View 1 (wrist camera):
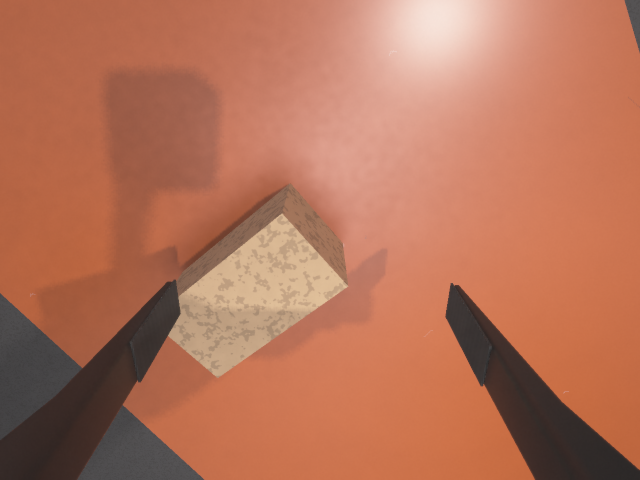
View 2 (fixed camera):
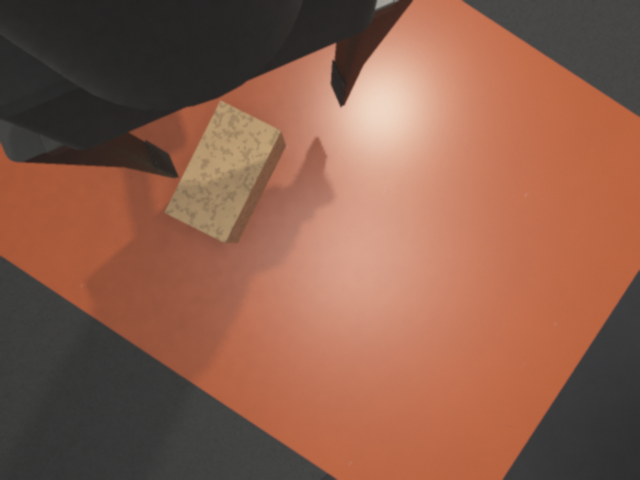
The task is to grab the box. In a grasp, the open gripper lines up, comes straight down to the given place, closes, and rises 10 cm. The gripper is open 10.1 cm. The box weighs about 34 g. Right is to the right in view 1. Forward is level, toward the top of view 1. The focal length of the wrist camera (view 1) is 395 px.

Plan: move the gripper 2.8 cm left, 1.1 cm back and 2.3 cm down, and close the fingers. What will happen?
It's held firmly, and lifts cleanly.

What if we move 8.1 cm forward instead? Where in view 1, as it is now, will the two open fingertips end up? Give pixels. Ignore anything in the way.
[139, 57] and [482, 62]

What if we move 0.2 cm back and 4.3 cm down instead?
[209, 253] and [420, 256]
